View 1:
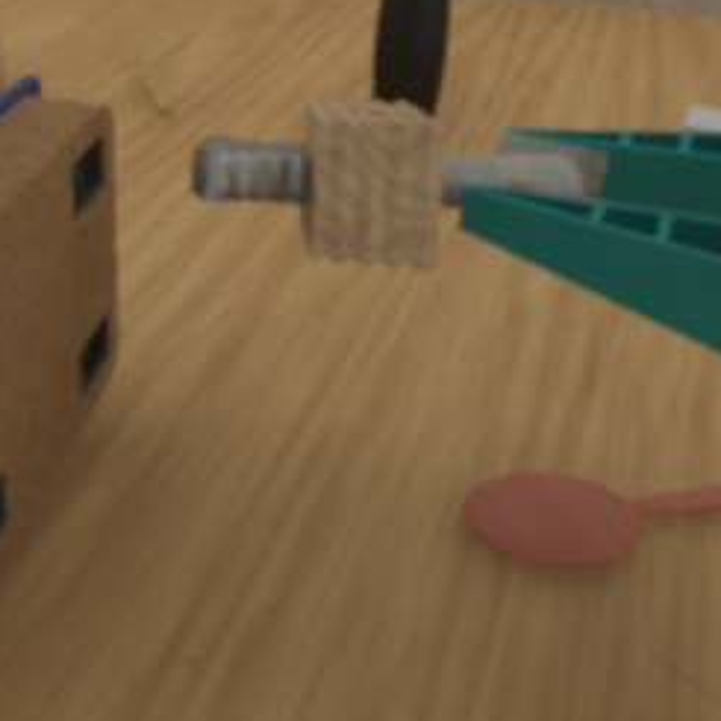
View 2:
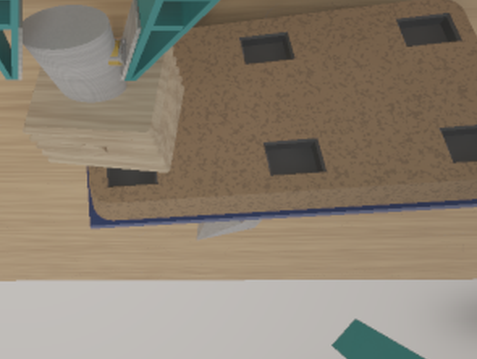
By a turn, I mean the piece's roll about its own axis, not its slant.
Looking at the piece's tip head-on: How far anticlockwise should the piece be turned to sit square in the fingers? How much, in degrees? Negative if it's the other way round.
-16
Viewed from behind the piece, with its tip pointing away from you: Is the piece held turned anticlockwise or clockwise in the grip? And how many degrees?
clockwise, 16 degrees
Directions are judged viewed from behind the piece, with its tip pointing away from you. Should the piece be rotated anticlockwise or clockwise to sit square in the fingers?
anticlockwise
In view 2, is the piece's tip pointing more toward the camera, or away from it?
away
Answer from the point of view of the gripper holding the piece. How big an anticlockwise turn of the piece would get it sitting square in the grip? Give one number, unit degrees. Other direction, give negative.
16
